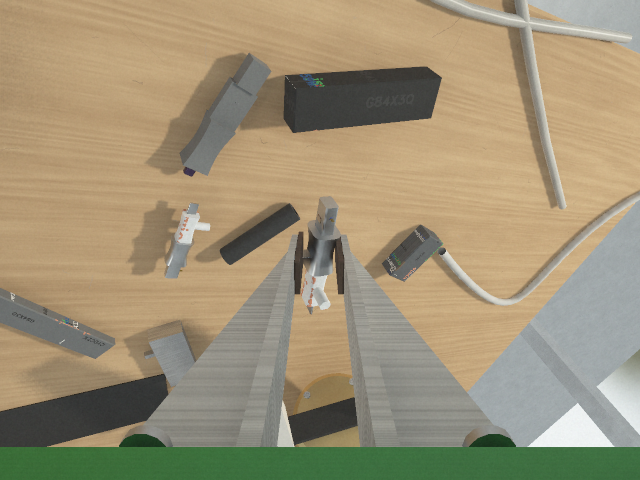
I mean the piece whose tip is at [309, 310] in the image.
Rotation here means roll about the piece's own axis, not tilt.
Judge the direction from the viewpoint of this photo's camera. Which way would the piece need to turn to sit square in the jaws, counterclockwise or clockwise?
clockwise
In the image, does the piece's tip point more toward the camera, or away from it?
away
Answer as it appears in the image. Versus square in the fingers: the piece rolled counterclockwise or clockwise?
counterclockwise
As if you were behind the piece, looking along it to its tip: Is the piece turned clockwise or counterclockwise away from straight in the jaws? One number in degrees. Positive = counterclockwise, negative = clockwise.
21
